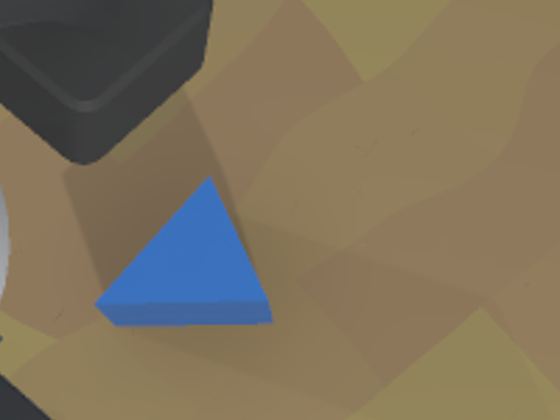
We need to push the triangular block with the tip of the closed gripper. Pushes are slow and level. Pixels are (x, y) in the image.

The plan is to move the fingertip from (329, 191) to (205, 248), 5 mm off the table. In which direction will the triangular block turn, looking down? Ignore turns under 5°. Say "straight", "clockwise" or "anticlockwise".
anticlockwise

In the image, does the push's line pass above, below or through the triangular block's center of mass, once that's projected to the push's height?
Above it

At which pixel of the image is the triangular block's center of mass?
(197, 273)

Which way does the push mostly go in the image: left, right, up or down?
left
